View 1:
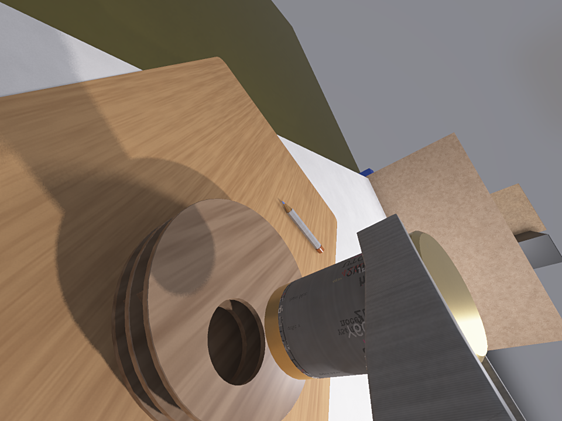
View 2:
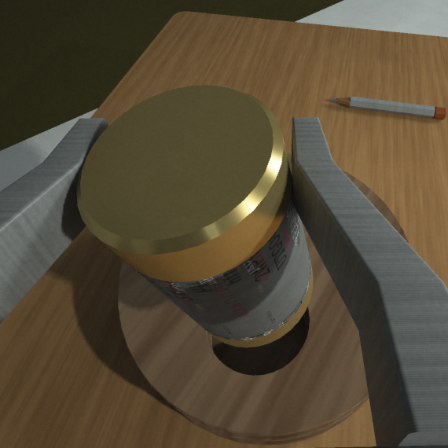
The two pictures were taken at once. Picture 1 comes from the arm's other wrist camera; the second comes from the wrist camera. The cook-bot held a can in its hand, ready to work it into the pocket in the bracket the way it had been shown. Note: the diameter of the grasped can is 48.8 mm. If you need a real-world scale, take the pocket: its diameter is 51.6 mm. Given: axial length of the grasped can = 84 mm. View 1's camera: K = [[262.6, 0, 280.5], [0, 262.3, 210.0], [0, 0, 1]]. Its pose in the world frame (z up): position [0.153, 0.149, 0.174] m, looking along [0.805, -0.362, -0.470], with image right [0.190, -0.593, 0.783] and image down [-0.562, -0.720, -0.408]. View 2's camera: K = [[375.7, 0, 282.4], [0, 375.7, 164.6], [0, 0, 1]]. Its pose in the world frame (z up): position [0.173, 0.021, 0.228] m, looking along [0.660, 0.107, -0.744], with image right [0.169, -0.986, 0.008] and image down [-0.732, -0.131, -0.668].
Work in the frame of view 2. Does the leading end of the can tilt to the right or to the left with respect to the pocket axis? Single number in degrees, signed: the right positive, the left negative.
9
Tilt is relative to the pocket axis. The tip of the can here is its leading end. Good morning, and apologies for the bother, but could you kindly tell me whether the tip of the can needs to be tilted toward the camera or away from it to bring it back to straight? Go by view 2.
Toward
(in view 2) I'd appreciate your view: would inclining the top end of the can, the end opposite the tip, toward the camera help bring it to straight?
No
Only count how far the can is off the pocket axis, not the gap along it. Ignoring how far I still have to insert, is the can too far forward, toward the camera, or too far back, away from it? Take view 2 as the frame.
It's too far forward.
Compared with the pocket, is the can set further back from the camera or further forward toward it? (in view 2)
Further forward
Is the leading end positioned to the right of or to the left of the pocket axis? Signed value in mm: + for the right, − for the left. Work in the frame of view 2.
0
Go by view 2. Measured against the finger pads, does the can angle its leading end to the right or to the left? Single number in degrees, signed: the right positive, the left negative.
9
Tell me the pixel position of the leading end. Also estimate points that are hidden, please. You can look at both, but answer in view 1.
[295, 328]
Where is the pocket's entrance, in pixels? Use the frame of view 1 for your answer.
[239, 338]
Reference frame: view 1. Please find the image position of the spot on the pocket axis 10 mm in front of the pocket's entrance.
[250, 335]
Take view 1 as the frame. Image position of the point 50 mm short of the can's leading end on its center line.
[373, 308]
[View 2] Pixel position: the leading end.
[253, 282]
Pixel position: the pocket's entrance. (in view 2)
[257, 317]
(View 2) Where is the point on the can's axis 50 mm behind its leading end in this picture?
[218, 222]
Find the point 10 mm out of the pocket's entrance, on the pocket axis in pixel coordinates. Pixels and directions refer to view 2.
[256, 309]
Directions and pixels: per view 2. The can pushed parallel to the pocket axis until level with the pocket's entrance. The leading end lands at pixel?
[257, 322]
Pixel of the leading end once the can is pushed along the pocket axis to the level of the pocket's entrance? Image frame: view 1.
[238, 342]
